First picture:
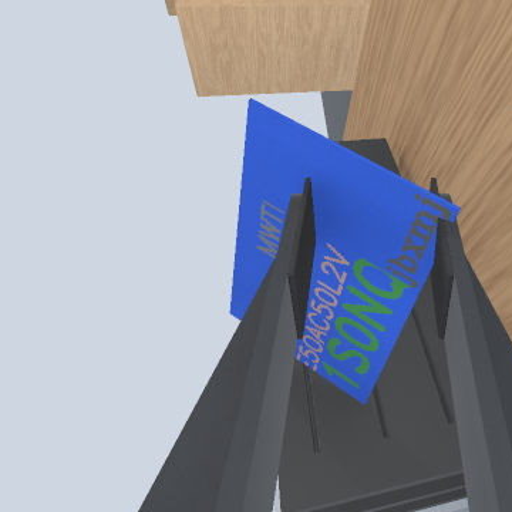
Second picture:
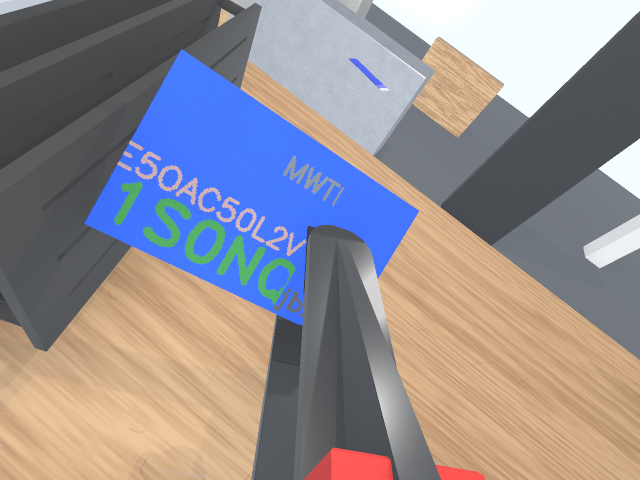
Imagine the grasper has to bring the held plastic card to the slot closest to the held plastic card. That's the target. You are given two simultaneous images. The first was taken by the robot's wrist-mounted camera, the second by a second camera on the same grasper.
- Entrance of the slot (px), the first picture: (305, 361)
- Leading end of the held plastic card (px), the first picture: (295, 356)
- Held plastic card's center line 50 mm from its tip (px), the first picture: (320, 257)
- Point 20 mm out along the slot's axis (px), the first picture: (305, 330)
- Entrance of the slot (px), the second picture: (120, 144)
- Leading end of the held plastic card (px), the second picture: (132, 137)
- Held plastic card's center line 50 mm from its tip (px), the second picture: (290, 227)
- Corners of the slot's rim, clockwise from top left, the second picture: (43, 205), (170, 100), (169, 105), (45, 211)
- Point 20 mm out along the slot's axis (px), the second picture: (190, 177)
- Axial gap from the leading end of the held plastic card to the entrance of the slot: 3 mm
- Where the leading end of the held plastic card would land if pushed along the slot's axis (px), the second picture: (122, 132)
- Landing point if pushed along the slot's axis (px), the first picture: (295, 360)
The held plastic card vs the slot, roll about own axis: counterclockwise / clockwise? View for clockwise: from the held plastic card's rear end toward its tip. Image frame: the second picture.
Counterclockwise
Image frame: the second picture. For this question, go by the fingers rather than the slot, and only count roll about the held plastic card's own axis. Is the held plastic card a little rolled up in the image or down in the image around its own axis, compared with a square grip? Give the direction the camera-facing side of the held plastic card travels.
Up
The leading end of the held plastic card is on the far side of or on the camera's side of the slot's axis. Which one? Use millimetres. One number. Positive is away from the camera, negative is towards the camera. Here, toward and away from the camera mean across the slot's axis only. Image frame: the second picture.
-2
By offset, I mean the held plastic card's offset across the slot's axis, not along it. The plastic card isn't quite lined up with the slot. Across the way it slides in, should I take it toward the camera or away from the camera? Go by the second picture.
away
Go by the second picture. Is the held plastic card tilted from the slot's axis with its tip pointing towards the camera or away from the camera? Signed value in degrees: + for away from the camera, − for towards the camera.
-7
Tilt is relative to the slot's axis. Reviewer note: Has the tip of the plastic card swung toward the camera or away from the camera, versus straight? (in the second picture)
The tip has swung 7° toward the camera.
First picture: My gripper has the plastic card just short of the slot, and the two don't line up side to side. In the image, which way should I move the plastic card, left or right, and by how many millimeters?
Right, 3 mm
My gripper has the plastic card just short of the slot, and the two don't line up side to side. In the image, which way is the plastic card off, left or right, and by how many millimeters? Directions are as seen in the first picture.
Left, 3 mm
